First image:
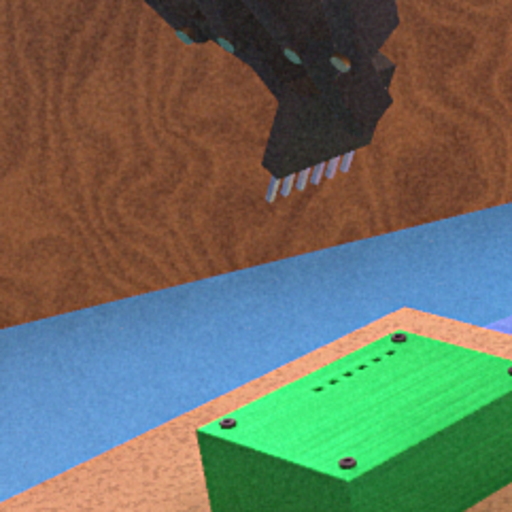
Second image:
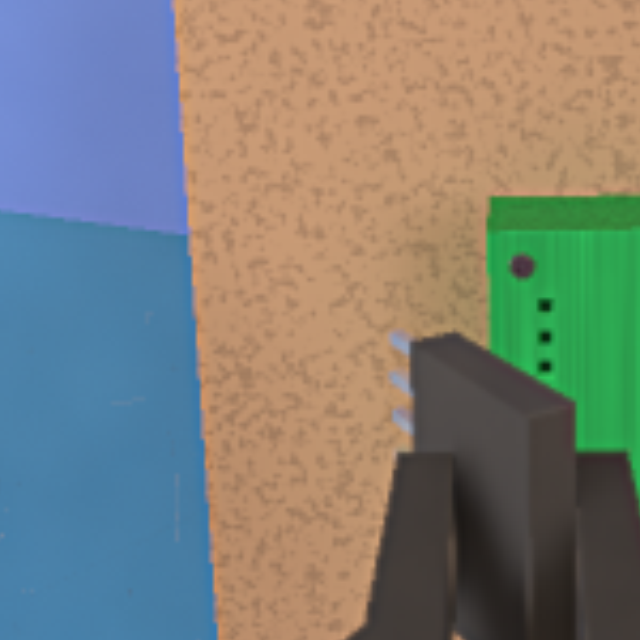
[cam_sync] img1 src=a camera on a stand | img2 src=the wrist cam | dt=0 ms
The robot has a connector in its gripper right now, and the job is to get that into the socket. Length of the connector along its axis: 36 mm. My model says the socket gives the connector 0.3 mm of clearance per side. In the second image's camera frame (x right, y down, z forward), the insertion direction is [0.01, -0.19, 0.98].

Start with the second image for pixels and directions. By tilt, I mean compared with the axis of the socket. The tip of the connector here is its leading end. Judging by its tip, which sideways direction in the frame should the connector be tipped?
Right

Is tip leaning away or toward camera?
away

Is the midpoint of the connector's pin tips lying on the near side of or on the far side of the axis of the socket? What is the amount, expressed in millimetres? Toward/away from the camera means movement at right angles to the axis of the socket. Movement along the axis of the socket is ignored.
Near side, 9.5 mm

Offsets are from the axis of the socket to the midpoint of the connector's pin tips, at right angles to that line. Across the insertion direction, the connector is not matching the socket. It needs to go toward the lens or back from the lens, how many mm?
Back from the lens, 9.5 mm.
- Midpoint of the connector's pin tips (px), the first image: [307, 184]
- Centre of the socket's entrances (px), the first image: [354, 370]
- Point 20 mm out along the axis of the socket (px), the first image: [344, 296]
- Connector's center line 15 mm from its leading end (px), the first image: [321, 139]
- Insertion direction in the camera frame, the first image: [0.05, 0.88, 0.47]
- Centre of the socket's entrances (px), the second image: [546, 383]
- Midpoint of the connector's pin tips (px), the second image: [399, 433]
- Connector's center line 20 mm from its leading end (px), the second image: [477, 496]
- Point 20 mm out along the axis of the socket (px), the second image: [551, 436]
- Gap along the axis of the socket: 42.2 mm
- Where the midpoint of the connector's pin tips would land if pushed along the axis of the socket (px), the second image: [421, 321]
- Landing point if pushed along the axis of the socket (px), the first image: [330, 339]
